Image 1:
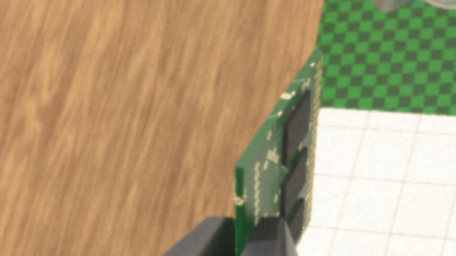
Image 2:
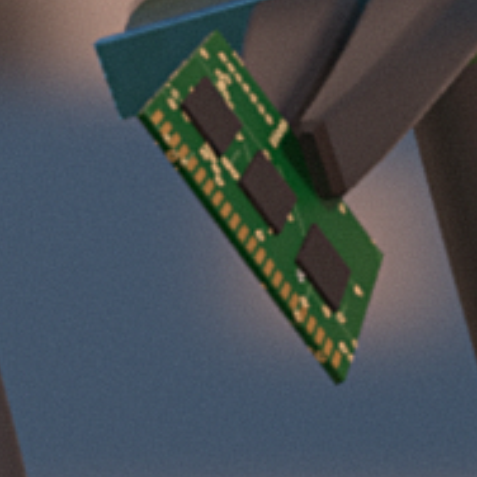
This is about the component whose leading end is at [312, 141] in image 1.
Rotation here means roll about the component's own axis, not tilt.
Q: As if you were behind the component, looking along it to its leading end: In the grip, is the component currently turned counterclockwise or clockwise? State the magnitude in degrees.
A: 18° clockwise
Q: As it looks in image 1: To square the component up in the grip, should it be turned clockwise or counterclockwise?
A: counterclockwise
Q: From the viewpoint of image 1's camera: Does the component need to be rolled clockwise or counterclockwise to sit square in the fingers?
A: counterclockwise
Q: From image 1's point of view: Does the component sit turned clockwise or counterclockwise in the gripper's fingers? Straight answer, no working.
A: clockwise
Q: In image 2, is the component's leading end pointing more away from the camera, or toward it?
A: toward
